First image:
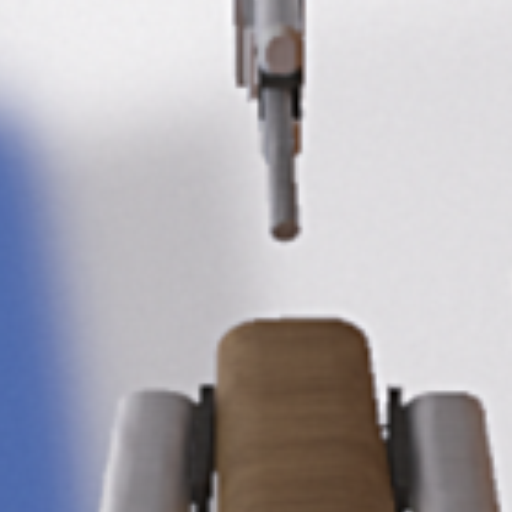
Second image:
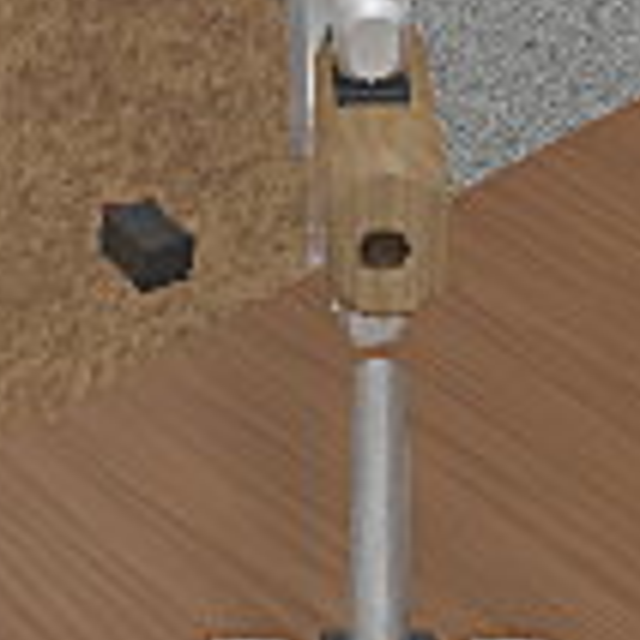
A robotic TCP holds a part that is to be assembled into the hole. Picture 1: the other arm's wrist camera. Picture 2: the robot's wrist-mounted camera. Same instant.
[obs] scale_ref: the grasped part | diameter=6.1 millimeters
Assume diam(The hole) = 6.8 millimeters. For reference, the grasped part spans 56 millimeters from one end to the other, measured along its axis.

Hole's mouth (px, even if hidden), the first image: (299, 342)
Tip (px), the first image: (285, 232)
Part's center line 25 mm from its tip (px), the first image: (280, 156)
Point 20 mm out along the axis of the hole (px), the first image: (293, 270)
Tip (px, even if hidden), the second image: (378, 376)
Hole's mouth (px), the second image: (383, 253)
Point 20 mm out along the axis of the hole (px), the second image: (393, 340)
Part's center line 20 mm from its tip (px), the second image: (378, 485)
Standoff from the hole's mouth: 28.8 mm
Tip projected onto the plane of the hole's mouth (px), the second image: (366, 246)
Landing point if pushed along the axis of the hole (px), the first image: (292, 333)

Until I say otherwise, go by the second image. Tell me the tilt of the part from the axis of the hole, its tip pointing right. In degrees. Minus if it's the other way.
3

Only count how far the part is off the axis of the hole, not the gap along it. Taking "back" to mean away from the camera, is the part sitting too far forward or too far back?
too far forward

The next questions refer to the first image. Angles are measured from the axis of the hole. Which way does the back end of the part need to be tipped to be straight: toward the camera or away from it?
The back end needs to be tipped away from the camera.

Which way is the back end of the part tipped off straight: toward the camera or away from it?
The back end is tipped toward the camera.

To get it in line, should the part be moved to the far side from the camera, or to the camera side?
To the far side from the camera, 2.3 mm.
